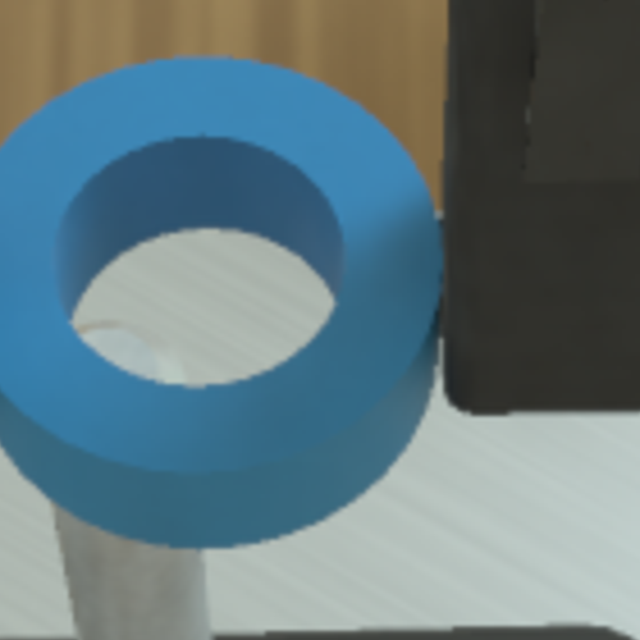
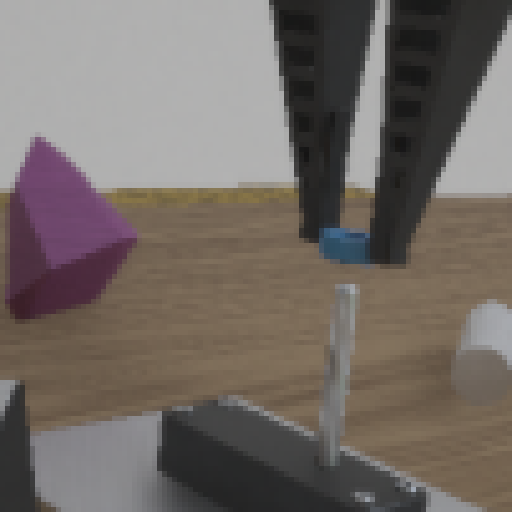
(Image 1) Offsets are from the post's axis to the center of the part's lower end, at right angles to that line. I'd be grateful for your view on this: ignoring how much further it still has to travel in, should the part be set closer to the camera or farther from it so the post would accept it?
farther
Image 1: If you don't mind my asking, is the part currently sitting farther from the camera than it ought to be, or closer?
closer
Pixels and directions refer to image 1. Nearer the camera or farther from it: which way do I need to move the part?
Farther from it.
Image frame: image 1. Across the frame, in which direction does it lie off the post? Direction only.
right
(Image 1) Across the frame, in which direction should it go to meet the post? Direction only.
left
